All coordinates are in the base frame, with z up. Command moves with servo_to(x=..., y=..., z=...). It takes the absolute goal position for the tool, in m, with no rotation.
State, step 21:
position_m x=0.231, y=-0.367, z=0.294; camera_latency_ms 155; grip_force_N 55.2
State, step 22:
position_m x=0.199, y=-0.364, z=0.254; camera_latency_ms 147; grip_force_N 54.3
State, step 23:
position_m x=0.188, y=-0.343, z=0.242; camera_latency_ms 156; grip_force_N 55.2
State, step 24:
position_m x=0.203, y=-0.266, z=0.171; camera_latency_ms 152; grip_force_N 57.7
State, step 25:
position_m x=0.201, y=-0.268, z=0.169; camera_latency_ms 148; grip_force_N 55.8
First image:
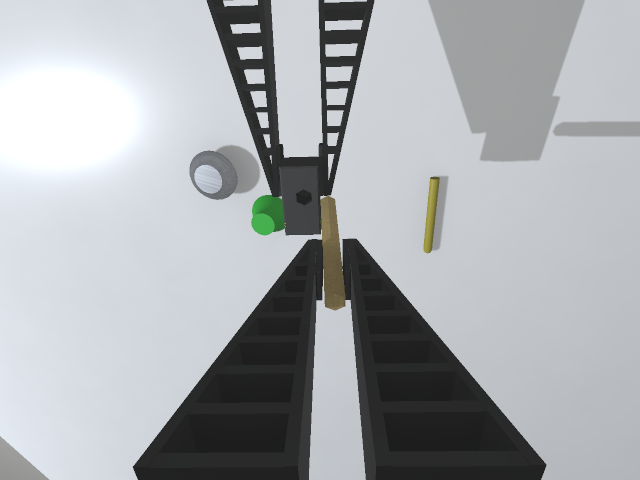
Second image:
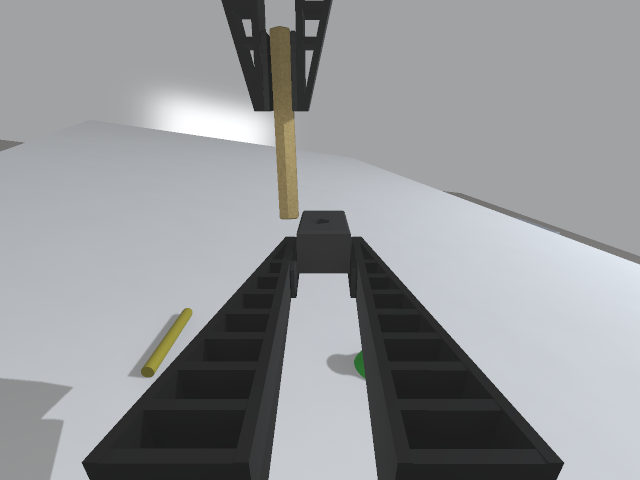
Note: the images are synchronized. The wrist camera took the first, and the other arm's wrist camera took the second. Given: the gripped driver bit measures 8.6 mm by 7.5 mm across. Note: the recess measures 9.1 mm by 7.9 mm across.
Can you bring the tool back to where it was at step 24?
servo_to(x=0.203, y=-0.266, z=0.171)
